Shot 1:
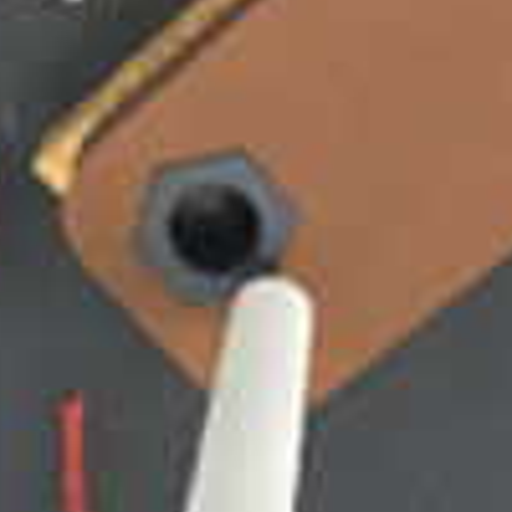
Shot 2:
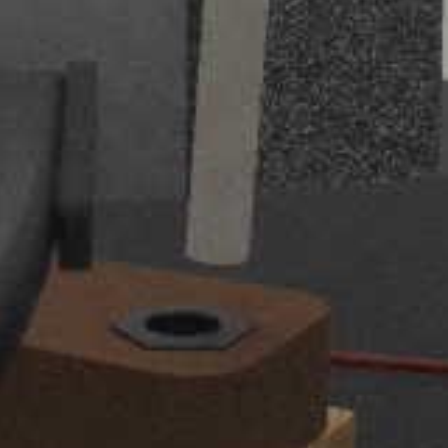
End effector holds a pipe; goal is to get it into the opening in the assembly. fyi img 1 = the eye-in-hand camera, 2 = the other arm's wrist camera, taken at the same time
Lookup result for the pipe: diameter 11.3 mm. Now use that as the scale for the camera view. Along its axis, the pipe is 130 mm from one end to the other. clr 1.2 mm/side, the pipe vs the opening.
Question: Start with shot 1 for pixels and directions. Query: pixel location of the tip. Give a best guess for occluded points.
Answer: (271, 314)
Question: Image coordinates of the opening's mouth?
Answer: (214, 231)
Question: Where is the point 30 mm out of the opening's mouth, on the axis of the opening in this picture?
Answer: (215, 298)
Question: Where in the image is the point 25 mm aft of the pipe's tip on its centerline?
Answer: (260, 386)
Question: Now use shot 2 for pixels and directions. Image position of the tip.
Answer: (217, 253)
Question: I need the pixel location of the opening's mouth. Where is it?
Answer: (182, 323)
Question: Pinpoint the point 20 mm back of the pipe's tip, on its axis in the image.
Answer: (225, 148)
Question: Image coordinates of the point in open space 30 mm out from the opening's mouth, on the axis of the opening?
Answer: (183, 154)
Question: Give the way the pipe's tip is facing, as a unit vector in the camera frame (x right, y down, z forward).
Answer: [-0.06, 0.98, 0.18]
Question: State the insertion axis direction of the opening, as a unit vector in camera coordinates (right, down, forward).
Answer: [0.00, 1.00, 0.10]
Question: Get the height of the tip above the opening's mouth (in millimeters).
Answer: 9.5 mm
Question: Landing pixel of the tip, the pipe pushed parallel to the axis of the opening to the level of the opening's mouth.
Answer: (217, 304)
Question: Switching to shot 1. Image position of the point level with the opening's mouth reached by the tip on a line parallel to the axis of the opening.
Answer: (269, 293)
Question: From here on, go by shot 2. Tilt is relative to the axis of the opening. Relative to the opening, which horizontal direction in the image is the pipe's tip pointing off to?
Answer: Left
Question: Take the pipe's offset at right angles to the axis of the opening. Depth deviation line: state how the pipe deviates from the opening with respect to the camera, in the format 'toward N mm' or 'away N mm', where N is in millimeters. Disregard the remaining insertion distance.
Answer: away 11.2 mm
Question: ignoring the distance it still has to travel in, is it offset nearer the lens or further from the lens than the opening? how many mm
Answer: further from the lens, 11.2 mm
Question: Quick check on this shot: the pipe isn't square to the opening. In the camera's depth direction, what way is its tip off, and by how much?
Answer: Away from the camera, 5°
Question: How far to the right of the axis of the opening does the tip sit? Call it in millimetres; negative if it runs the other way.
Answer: 6.1
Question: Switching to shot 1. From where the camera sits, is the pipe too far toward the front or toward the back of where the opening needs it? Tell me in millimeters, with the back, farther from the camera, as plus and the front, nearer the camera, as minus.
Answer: +10.3 mm
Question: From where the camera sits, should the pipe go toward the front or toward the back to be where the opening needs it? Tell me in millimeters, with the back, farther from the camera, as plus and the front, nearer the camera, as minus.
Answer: -10.3 mm
